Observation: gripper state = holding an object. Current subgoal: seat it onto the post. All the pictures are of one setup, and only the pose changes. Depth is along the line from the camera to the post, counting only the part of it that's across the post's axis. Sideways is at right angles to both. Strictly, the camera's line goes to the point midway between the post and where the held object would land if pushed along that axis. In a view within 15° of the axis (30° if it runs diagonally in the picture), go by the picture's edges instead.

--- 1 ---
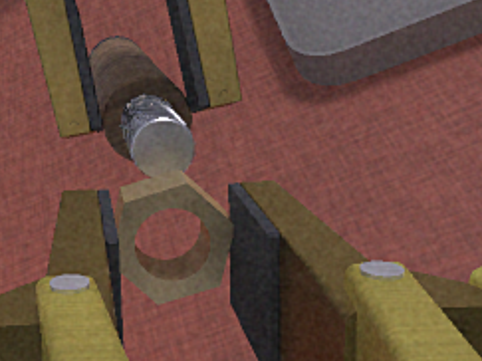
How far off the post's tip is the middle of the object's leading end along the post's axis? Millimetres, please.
Unclear when looking along the axis: probably 0 to 5 mm. A look from the side would help.

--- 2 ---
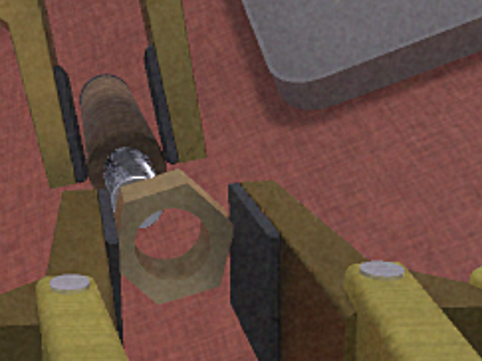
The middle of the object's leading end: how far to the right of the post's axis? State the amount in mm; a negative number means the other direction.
4
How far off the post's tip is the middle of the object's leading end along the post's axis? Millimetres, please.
21 mm

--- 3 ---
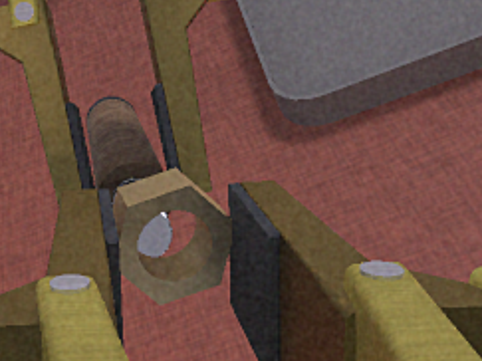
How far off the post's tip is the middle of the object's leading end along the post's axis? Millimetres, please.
28 mm

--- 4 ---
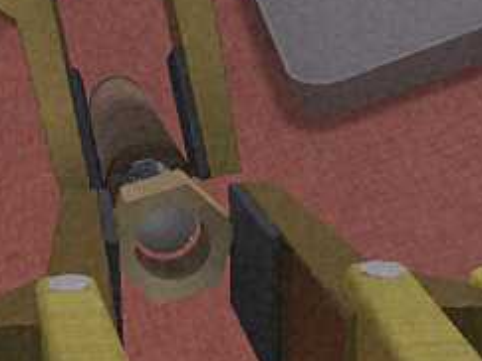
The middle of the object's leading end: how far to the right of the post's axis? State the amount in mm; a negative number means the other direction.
0
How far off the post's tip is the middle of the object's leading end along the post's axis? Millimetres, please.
0 mm

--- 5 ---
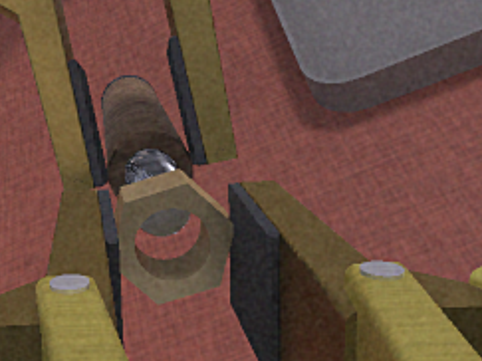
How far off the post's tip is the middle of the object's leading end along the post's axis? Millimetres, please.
6 mm
